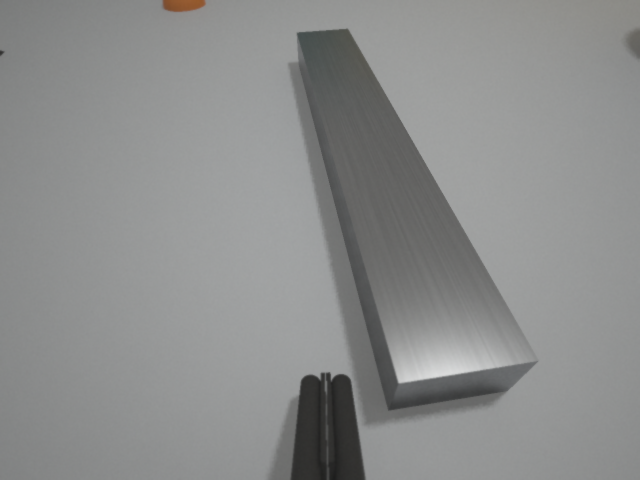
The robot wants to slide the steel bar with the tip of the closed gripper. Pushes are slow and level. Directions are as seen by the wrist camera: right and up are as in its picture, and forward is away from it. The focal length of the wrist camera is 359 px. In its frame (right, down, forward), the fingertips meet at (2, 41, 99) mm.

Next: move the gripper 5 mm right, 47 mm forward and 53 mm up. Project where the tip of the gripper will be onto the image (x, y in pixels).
(337, 209)

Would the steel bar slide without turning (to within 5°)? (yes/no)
yes

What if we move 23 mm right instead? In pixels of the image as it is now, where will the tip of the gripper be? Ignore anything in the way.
(409, 386)

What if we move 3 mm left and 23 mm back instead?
(313, 430)

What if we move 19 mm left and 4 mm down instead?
(256, 402)

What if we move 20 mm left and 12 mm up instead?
(251, 344)
